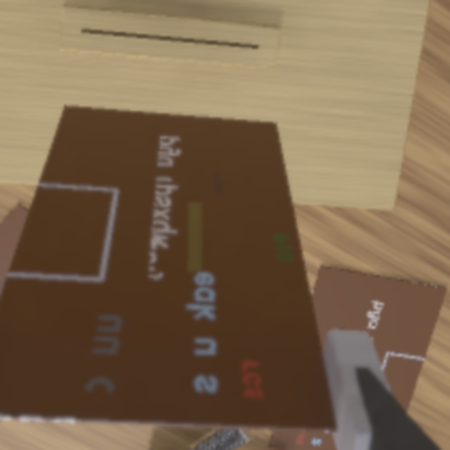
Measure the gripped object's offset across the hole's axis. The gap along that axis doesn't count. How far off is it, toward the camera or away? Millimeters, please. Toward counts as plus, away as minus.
-9.4 mm

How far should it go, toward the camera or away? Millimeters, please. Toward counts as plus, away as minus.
+9.4 mm

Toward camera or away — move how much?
9.4 mm toward the camera.

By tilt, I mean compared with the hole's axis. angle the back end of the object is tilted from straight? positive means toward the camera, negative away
-10.0°

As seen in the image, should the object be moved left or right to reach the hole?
Left

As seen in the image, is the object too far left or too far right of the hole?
Too far right

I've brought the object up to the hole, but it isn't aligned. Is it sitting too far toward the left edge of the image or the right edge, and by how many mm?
The right edge, 1.2 mm
